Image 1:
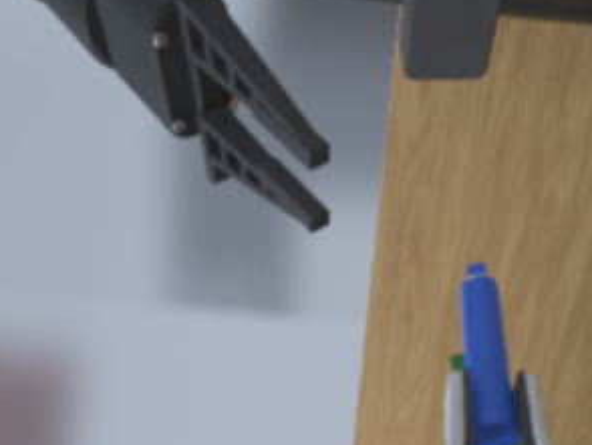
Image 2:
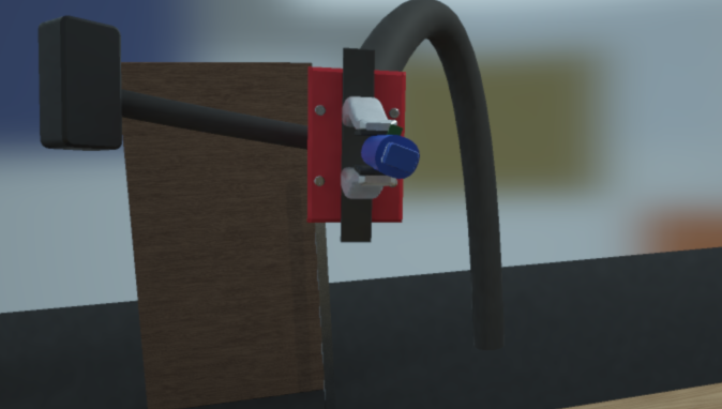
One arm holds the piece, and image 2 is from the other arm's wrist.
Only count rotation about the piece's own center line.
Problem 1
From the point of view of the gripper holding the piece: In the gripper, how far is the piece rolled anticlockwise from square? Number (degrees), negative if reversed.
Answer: 19

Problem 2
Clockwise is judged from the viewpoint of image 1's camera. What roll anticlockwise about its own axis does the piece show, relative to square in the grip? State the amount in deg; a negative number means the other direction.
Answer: 19

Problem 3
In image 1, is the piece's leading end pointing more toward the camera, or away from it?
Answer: away
